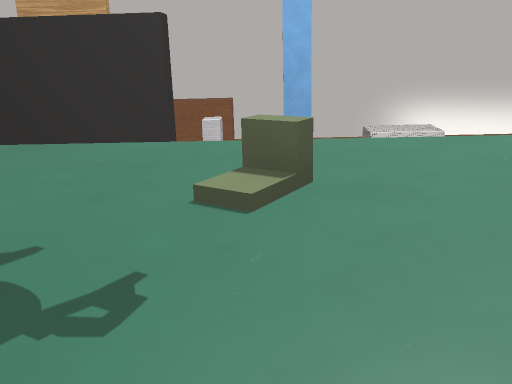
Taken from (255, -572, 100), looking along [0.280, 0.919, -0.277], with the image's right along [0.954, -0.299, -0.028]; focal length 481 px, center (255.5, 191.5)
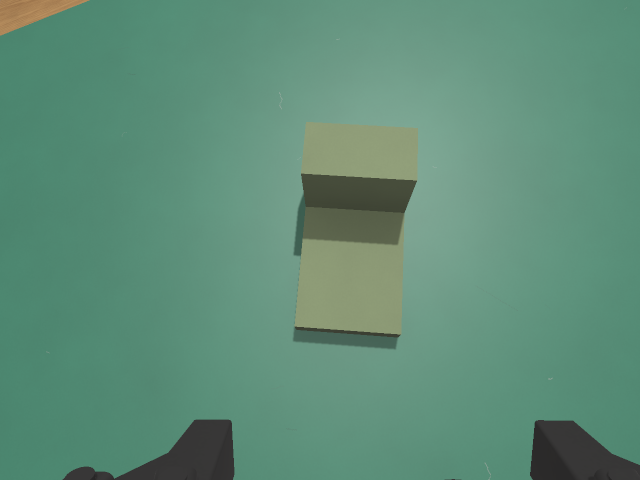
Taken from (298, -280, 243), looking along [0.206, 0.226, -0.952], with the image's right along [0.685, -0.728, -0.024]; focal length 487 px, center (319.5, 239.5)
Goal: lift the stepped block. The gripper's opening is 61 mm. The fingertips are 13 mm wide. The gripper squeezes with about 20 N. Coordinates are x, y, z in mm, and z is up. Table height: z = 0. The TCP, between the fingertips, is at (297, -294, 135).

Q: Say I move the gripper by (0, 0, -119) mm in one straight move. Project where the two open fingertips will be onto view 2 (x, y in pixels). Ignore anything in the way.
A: (285, 420) and (425, 420)

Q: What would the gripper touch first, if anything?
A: Nothing

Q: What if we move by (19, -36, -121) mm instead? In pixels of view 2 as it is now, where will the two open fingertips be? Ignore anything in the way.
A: (375, 446) and (517, 446)

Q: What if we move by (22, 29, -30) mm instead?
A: (240, 301) and (453, 301)

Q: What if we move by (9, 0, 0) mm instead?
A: (265, 413) and (558, 413)
